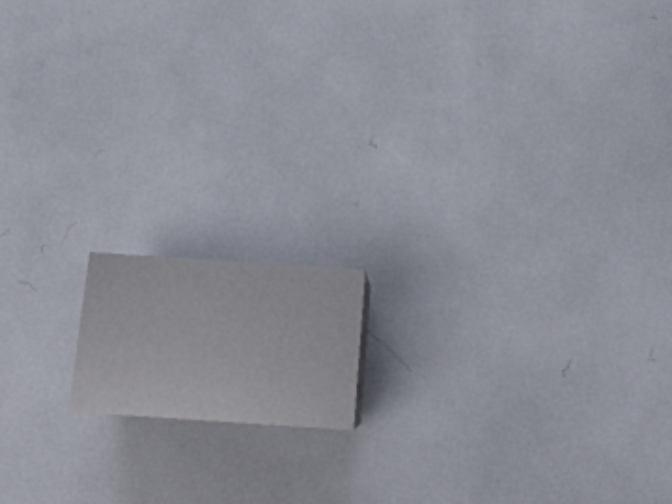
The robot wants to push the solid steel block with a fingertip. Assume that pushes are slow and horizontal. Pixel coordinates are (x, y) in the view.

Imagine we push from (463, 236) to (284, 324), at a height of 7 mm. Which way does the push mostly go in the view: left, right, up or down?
left

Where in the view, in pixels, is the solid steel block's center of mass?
(233, 343)

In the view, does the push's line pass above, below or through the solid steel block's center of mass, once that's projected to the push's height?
Through it

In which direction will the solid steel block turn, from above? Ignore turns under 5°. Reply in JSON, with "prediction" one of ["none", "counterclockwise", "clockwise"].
{"prediction": "none"}
